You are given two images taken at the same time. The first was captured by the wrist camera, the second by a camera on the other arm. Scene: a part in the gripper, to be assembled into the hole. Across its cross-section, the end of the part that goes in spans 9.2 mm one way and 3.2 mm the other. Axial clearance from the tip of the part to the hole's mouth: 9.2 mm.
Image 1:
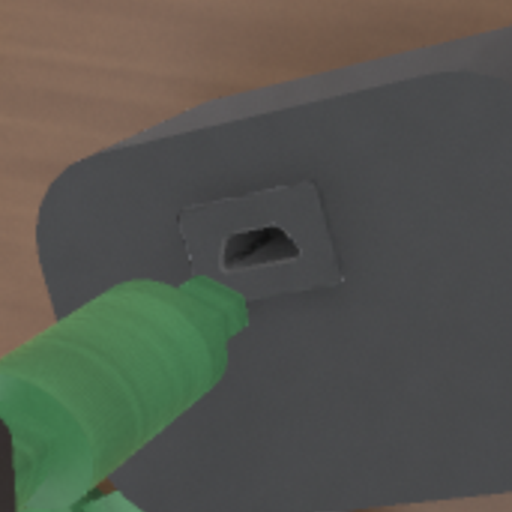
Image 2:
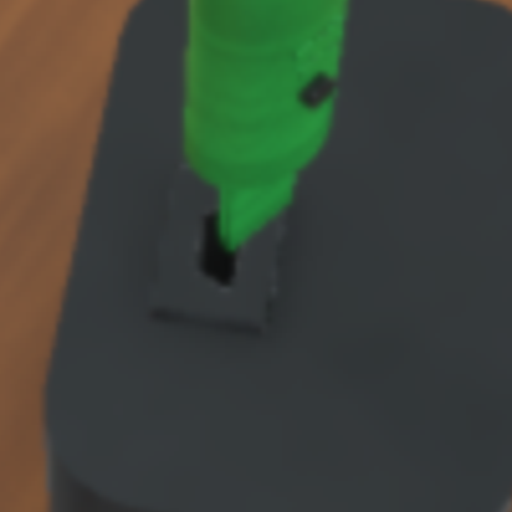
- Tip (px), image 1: (218, 296)
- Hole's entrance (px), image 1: (256, 247)
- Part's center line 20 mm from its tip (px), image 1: (148, 347)
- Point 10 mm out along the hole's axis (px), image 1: (225, 269)
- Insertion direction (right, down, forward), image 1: [0.47, -0.18, 0.87]
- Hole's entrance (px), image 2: (219, 242)
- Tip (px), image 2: (249, 218)
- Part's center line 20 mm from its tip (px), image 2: (259, 107)
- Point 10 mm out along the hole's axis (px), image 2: (223, 191)
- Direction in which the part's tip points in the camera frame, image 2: [0.02, 0.46, 0.89]
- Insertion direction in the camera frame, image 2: [0.02, 0.46, 0.89]
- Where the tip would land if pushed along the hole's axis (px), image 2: (245, 264)
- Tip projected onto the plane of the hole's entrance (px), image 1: (246, 275)
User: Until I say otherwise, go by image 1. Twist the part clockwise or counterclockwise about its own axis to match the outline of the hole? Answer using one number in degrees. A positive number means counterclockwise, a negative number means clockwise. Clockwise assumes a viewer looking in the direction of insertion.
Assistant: 37
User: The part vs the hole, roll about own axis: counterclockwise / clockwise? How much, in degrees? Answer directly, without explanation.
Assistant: 37° clockwise
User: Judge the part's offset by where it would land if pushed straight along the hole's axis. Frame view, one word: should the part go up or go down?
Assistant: up
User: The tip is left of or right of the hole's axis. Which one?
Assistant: Left
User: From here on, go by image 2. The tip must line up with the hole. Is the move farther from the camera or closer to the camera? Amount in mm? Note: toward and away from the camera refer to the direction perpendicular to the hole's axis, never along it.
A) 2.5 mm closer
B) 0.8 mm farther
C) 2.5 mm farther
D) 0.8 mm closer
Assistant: C
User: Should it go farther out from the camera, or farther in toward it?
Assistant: Farther out from the camera, 2.5 mm.
